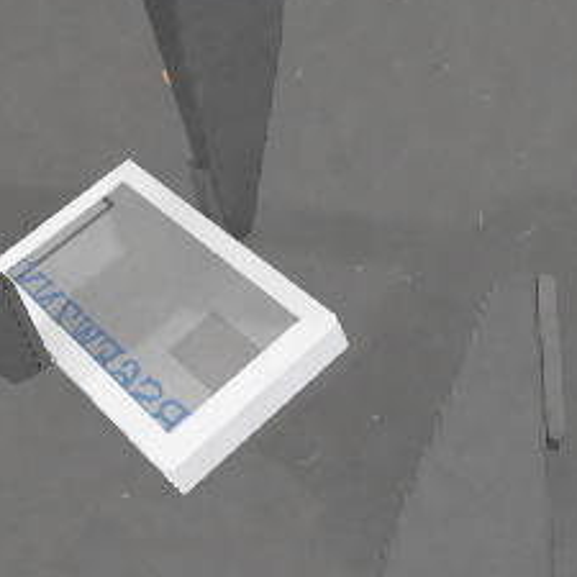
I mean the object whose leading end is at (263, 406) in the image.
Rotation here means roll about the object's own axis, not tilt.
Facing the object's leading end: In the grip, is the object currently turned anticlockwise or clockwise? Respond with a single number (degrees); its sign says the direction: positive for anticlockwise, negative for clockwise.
9
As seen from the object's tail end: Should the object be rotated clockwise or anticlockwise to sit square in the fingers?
anticlockwise
